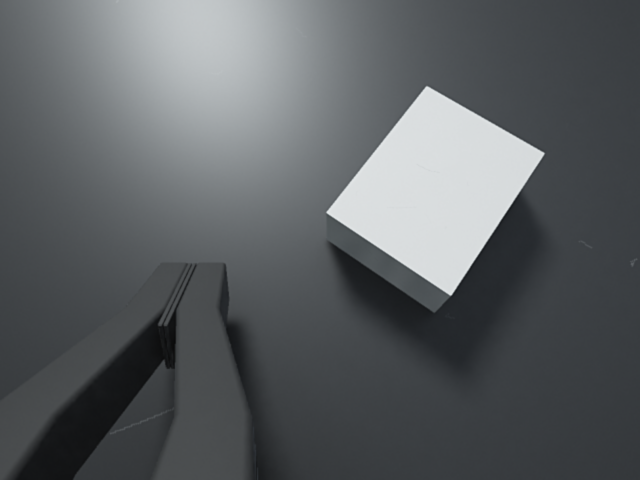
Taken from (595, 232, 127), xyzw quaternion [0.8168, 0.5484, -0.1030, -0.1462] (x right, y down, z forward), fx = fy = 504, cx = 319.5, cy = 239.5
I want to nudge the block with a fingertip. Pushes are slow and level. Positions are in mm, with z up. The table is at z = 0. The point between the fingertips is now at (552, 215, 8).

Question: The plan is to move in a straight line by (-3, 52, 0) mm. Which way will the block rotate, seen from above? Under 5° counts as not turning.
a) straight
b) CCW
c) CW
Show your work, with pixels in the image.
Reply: The push goes from (195, 282) to (383, 198).
In the image, it goes mostly right.
The center of mass is at (430, 198).
The push's line passes above the center of mass.
Pushing right, above the center of mass, turns it clockwise.
Answer: c
